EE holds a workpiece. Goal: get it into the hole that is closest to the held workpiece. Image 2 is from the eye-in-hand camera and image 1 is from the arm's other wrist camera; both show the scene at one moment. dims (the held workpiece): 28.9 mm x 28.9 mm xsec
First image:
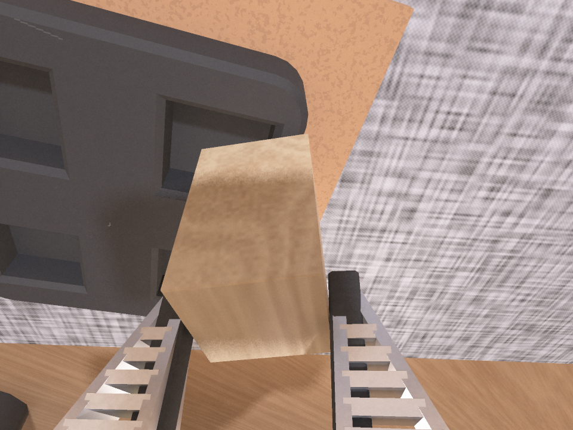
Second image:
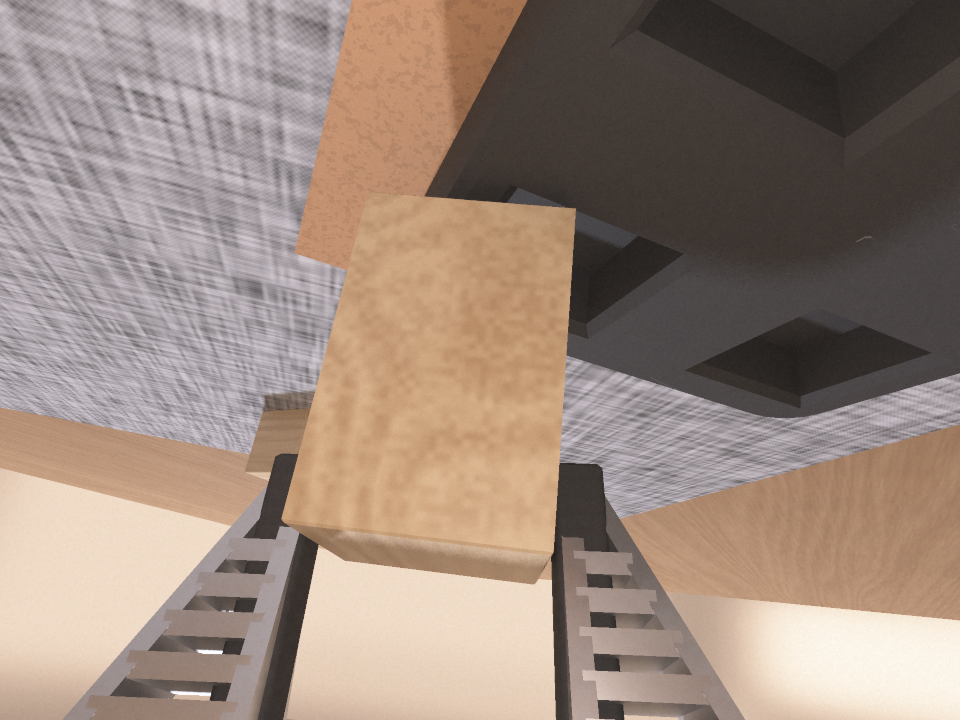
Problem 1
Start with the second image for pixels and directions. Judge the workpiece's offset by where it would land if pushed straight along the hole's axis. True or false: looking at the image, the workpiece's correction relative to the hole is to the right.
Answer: True
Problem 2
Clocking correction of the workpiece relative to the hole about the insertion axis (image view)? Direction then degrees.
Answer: CW 24 deg
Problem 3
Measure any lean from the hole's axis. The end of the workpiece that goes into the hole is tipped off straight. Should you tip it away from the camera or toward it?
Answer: toward
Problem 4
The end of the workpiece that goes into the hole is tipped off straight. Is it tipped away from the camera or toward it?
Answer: away
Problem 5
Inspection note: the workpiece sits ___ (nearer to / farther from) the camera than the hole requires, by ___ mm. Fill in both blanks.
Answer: Nearer to, 6.9 mm
